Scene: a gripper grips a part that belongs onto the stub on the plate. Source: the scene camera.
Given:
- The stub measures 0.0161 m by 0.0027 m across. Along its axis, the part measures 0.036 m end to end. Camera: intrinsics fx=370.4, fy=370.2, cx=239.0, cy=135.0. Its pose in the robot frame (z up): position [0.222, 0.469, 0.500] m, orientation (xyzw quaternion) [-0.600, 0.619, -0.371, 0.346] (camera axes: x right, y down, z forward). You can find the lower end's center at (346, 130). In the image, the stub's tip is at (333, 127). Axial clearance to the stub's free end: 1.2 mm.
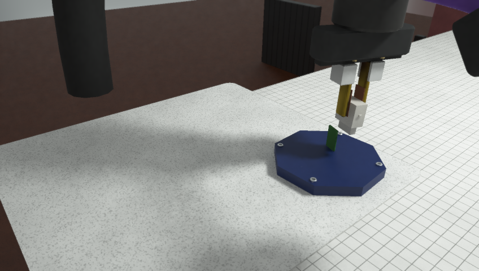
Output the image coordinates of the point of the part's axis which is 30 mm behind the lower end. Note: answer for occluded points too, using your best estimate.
(352, 105)
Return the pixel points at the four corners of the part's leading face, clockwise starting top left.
(337, 126), (343, 126), (355, 134), (349, 135)
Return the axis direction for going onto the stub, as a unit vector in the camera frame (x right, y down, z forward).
[-0.02, 0.87, 0.49]
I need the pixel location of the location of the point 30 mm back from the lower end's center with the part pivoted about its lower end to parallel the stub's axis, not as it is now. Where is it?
(350, 105)
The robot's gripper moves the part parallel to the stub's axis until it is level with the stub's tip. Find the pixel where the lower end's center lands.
(346, 131)
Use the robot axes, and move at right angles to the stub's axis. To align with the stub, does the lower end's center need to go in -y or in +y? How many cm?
+y, 1.2 cm
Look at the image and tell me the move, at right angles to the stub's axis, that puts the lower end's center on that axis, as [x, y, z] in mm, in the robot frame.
[8.8, 11.6, 0.0]
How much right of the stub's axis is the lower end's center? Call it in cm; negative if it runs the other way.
1.4
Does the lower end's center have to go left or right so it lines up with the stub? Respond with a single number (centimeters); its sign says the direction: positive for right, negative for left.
-1.4
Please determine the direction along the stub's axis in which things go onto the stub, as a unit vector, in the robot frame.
[0.00, 0.00, -1.00]
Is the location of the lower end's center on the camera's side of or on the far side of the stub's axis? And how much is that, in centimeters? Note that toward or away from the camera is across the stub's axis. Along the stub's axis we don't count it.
Can't tell exactly from this view: somewhere between 0.8 cm to the camera's side and 0.3 cm to the far side. A closer look or another angle would help.
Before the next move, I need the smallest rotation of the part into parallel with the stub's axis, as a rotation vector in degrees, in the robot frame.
[-3, -2, 0]
